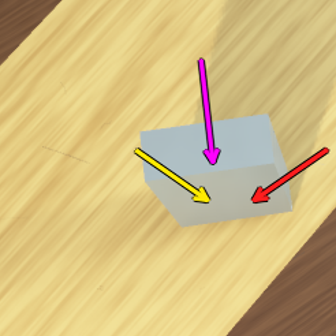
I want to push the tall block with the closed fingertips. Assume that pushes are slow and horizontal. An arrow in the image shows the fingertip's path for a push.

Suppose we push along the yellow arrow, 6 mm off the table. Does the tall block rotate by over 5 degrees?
Yes
